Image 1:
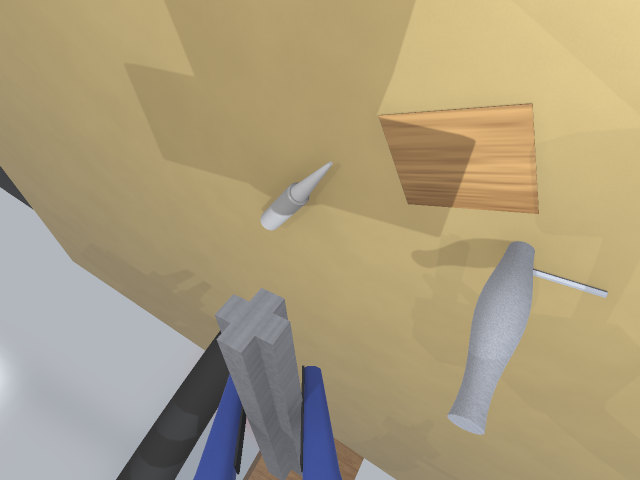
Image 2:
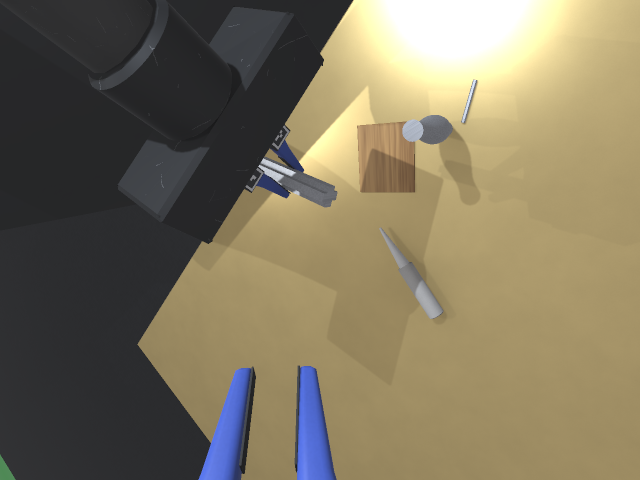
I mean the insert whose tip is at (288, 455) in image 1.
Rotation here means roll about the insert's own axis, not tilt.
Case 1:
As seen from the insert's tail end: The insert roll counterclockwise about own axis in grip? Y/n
no

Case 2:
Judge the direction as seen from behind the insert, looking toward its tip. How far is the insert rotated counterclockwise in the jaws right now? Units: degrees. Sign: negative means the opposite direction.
-31

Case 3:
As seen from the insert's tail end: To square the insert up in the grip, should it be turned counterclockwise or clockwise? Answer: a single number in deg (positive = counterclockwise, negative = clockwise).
31

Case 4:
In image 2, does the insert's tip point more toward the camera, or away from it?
toward

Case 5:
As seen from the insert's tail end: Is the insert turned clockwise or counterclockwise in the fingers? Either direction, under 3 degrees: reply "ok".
clockwise

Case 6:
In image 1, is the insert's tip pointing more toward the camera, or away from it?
away
